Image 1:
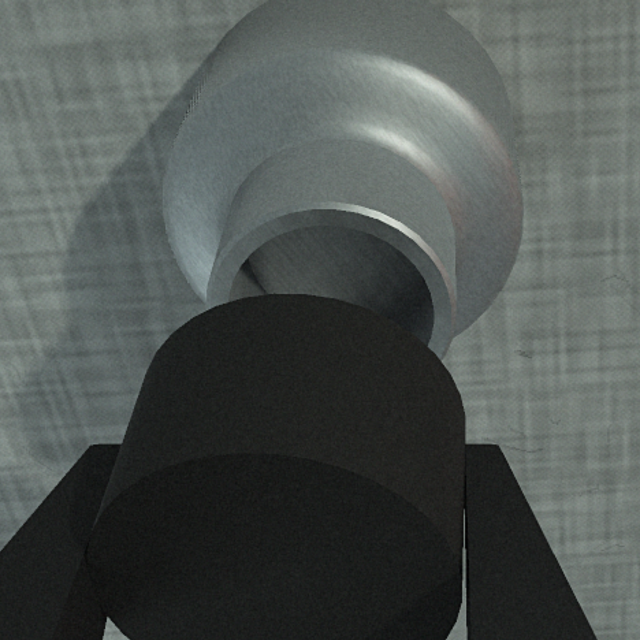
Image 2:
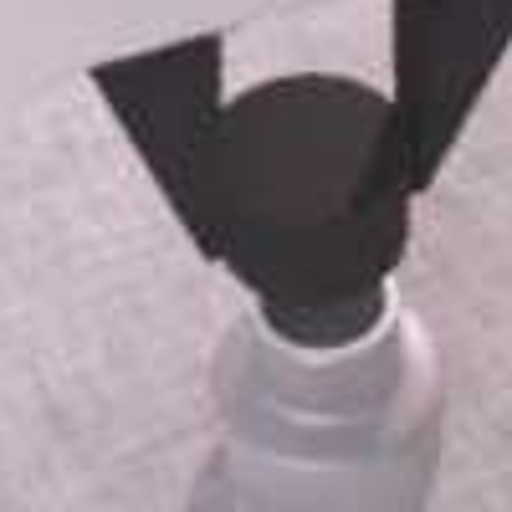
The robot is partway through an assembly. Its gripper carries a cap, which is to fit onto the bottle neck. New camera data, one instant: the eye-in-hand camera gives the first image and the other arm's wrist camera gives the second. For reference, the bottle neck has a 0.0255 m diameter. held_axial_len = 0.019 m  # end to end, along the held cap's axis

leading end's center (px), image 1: (304, 422)
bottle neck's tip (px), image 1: (331, 316)
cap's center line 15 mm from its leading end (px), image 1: (282, 547)
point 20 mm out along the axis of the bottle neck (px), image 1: (315, 442)
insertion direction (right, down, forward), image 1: [0.00, -0.61, 0.79]
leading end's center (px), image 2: (313, 230)
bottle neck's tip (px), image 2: (323, 299)
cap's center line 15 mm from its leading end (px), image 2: (308, 163)
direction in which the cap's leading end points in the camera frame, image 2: [0.02, 0.60, 0.80]
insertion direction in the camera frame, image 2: [0.02, 0.65, 0.76]
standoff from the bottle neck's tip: 16.8 mm
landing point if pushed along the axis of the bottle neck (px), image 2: (317, 303)
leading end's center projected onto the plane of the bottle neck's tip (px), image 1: (319, 319)
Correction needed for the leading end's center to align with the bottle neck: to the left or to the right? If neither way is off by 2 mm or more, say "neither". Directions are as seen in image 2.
neither
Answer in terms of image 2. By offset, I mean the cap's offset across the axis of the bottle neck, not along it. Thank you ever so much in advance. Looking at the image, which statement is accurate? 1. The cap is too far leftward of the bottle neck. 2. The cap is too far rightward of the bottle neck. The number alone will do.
1
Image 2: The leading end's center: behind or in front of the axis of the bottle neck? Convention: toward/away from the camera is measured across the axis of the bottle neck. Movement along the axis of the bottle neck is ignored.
in front
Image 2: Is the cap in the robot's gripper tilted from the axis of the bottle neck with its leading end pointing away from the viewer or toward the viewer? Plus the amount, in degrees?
away, 4 degrees
